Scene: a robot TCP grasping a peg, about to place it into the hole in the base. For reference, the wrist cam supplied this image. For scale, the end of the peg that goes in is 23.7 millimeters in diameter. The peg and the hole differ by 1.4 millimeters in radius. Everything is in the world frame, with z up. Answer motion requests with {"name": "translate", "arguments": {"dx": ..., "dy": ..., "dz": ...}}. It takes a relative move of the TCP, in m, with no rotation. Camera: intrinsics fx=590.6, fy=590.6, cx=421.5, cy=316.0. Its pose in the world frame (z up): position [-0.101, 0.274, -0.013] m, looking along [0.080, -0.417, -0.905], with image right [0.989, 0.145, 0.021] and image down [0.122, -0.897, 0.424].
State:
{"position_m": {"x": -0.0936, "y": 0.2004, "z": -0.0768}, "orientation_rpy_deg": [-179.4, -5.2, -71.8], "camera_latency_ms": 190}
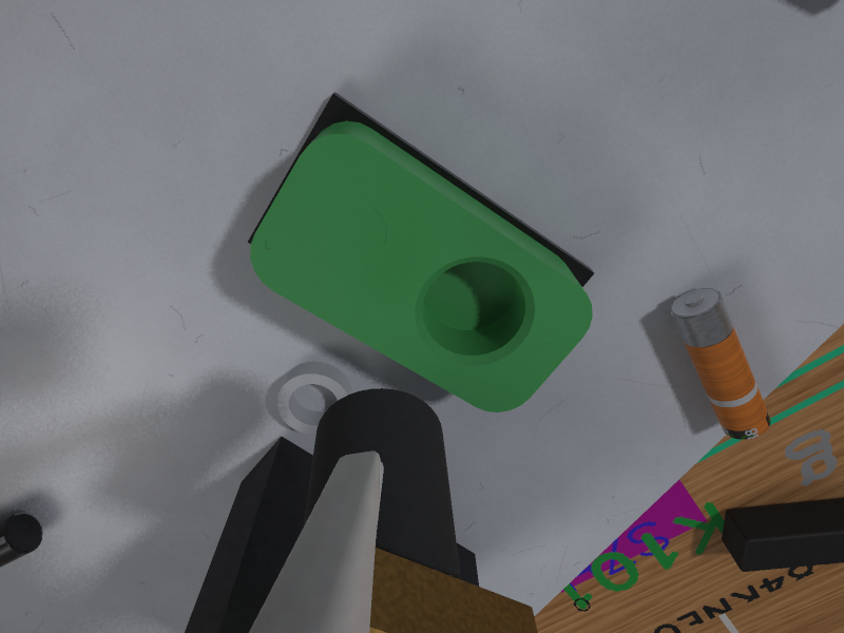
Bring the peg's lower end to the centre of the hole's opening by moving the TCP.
{"name": "translate", "arguments": {"dx": 0.0213, "dy": 0.0079, "dz": -0.0448}}

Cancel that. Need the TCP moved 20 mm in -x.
{"name": "translate", "arguments": {"dx": -0.0200, "dy": 0.0000, "dz": 0.0000}}
